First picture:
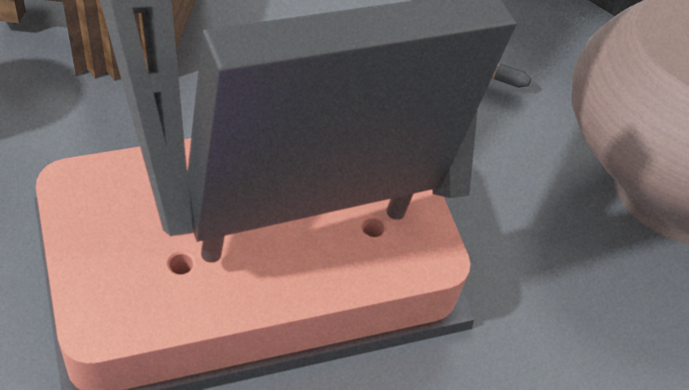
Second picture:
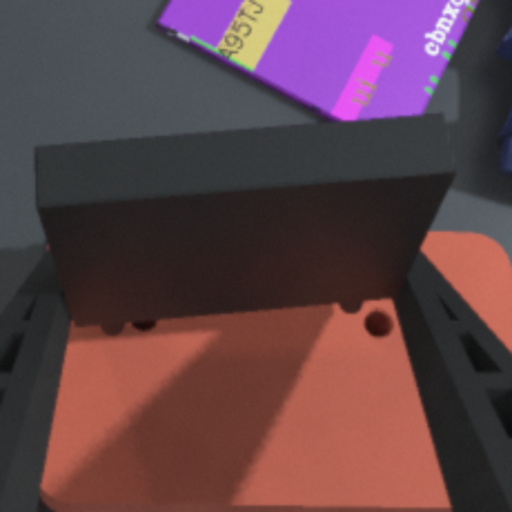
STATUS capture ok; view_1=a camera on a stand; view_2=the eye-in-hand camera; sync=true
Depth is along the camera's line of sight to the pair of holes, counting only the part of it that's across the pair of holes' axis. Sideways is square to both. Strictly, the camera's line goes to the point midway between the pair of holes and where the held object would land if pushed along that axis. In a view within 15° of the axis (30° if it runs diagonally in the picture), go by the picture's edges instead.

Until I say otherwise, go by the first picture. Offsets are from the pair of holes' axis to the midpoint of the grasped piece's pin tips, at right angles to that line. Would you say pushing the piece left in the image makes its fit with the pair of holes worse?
No
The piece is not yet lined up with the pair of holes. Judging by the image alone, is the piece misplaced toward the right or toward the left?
Toward the right
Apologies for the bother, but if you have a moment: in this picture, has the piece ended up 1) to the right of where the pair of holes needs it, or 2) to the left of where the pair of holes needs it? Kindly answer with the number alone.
1
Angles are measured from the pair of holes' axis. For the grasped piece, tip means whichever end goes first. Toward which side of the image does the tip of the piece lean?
Left
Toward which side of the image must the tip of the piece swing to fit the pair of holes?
Right
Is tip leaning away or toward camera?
toward
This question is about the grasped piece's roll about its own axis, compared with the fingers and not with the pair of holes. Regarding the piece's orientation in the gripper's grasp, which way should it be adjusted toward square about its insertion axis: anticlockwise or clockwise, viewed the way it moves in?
Clockwise
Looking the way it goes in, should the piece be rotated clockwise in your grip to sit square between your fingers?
Yes
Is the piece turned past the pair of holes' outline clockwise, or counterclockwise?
counterclockwise
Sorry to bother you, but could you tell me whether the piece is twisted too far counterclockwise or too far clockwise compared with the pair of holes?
Counterclockwise
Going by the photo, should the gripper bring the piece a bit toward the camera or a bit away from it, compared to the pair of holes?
A bit toward the camera, 2.0 mm.
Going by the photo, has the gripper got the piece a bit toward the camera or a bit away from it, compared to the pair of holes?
A bit away from the camera, 2.0 mm.
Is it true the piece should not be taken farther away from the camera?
Yes
